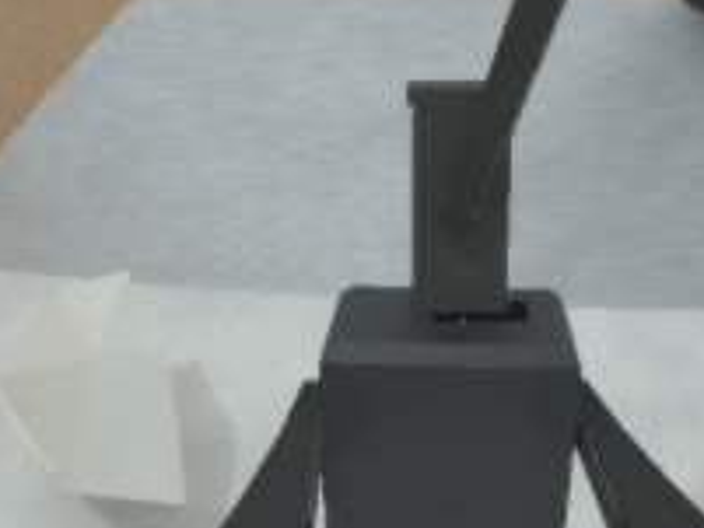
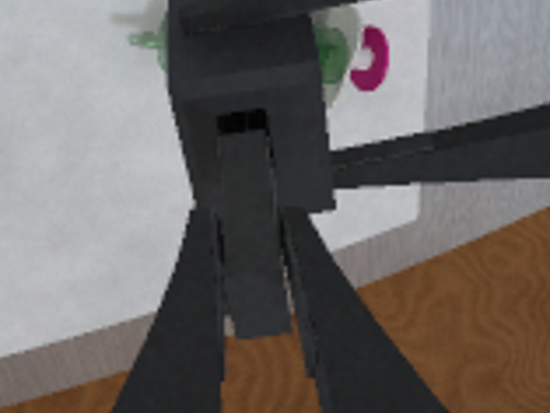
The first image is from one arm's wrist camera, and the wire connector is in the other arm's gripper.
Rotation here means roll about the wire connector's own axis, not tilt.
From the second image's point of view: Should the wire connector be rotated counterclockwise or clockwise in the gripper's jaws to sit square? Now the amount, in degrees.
10° clockwise
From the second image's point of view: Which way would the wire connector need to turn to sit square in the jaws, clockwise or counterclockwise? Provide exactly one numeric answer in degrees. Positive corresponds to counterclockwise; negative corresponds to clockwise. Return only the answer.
-10
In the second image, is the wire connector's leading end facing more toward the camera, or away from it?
away
